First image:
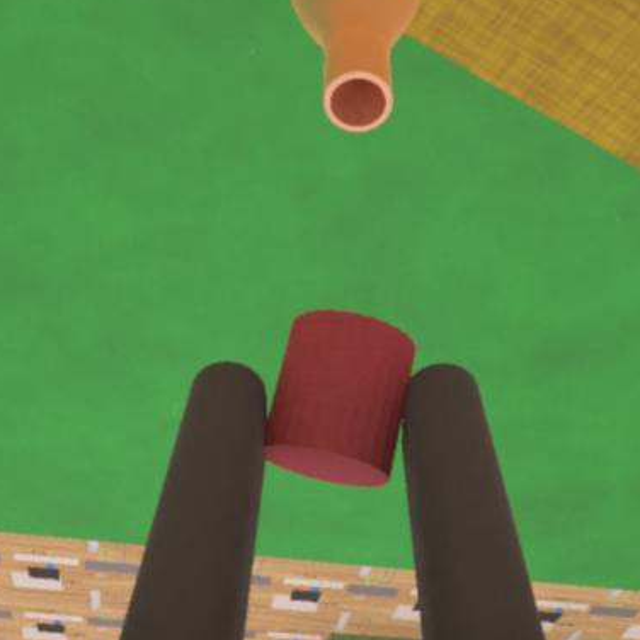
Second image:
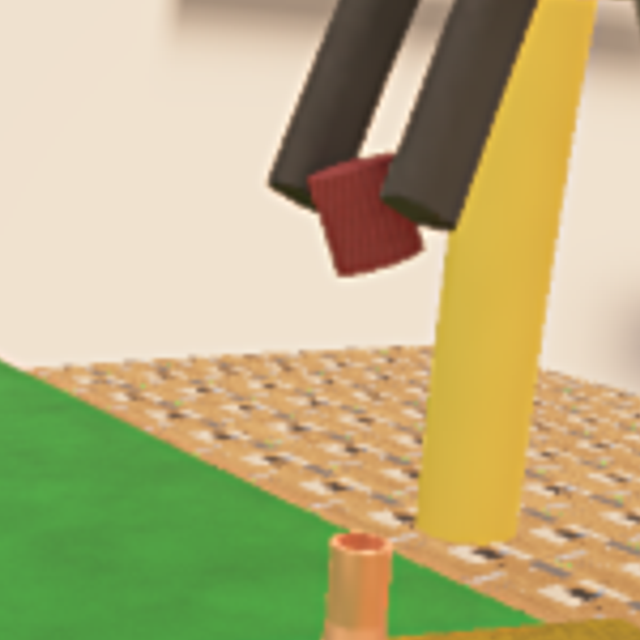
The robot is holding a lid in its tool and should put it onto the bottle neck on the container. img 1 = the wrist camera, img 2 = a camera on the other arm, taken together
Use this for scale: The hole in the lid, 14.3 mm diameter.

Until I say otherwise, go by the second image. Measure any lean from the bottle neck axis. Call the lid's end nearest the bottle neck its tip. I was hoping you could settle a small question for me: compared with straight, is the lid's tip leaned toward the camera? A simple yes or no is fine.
No
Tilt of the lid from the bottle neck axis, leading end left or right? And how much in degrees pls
Right, 22.0 deg
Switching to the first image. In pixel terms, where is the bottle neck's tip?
[358, 103]
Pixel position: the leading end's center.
[354, 337]
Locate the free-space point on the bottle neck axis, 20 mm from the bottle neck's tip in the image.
[359, 168]
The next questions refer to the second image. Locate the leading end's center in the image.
[380, 260]
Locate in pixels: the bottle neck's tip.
[361, 541]
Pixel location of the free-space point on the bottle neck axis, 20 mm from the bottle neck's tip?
[369, 450]
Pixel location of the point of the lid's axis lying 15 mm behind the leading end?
[359, 188]
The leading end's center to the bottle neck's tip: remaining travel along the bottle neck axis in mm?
58.9 mm
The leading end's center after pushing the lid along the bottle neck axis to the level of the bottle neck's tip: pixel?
[354, 541]
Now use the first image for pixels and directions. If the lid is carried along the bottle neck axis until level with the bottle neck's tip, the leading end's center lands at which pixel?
[351, 108]
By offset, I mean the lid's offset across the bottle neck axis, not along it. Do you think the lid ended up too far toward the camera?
No
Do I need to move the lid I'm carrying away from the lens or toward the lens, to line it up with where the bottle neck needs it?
I need to move it toward the lens.
